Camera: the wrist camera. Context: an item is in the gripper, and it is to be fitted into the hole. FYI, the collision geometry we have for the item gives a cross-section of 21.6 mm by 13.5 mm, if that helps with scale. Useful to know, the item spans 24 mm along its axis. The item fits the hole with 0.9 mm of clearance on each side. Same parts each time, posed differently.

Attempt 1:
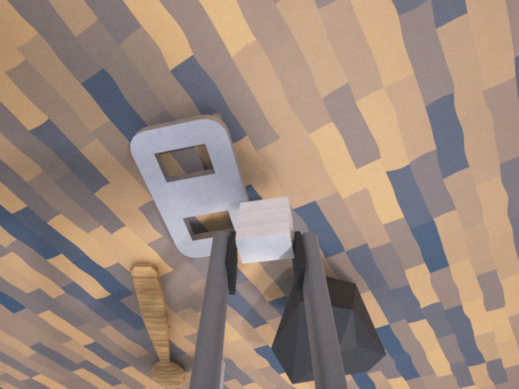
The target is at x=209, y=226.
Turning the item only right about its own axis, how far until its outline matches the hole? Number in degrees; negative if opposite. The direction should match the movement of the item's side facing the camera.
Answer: -0.8

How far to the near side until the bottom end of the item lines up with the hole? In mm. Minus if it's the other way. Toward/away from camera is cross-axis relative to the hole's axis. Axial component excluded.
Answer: -20.1

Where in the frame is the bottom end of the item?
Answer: x=266, y=211

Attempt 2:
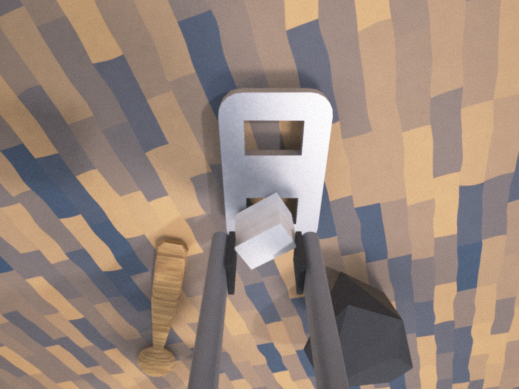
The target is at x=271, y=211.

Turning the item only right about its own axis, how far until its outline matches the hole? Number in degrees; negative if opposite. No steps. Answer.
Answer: 31.8

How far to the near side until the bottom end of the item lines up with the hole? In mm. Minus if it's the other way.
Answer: 0.0

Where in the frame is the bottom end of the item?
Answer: x=263, y=213
